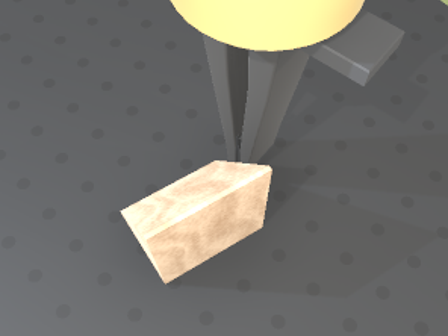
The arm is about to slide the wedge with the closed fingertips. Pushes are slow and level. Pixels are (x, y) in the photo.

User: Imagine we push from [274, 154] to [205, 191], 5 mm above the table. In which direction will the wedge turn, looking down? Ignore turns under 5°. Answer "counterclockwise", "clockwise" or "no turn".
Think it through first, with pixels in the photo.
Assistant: In the photo, it goes mostly left.
The center of mass is at [196, 213]. Projected to the push's height, it's at [197, 225].
The push's line passes above the center of mass.
Pushing left, above the center of mass, turns it counterclockwise.
Answer: counterclockwise
